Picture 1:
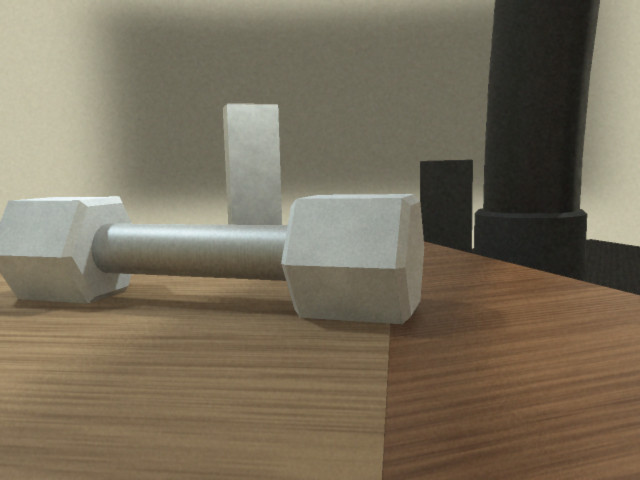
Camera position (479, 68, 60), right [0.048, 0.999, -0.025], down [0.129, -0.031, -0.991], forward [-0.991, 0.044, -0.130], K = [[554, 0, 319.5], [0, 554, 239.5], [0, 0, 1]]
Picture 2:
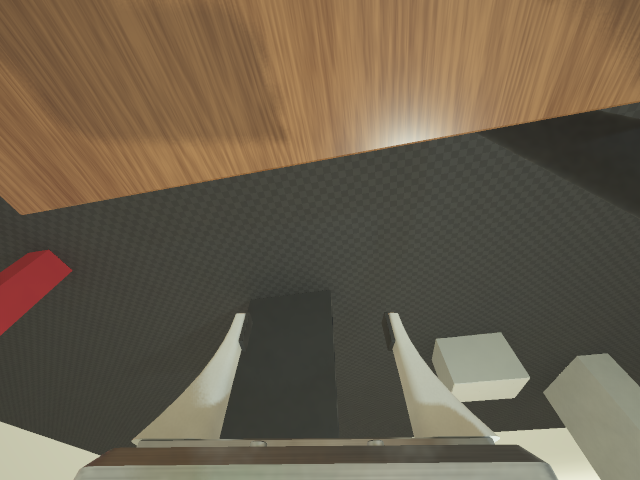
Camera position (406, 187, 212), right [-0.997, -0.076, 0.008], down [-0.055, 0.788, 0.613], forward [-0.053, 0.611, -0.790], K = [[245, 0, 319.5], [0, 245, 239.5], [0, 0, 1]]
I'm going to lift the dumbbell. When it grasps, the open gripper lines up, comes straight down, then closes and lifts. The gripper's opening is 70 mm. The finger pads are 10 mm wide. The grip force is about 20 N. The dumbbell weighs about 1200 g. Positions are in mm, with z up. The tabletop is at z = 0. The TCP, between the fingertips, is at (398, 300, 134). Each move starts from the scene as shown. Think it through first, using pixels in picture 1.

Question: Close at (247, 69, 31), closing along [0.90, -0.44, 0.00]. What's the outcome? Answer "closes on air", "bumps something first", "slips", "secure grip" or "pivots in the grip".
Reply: Open fingertips: (257, 250) and (329, 228)
Their height above the table: 31 mm
Way in: clear.
The fingers overlap it by 17 mm from their tips.
They meet a corner or a slope.
That's too steep for friction to hold.
Answer: slips

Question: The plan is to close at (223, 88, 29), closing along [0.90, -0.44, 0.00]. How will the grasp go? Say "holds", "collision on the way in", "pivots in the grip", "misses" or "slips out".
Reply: Open fingertips: (306, 243) and (362, 225)
Their height above the table: 29 mm
Way in: a finger hits the dumbbell at (301, 199).
Answer: collision on the way in

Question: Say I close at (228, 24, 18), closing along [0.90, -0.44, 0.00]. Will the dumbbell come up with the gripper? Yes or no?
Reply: Open fingertips: (146, 278) and (239, 252)
Their height above the table: 18 mm
Way in: clear.
The fingers overlap it by 18 mm from their tips.
Width at the pads: 24 mm
Once gripped, the pads press on it about 5° from head-on.
Weight: about 1200 g
Center of mass: (200, 250), 1 mm horizontally from the middle of where it's gripped
The pads can hold that.
Answer: Yes

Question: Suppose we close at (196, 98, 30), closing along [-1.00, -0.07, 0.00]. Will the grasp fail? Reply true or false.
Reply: Open fingertips: (342, 219) and (366, 233)
Their height above the table: 30 mm
Way in: a finger hits the dumbbell at (361, 203).
Answer: true

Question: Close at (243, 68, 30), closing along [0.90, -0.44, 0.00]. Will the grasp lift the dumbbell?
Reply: Open fingertips: (253, 250) and (325, 229)
Their height above the table: 30 mm
Way in: clear.
The fingers overlap it by 16 mm from their tips.
They meet a corner or a slope.
That's too steep for friction to hold.
Answer: No
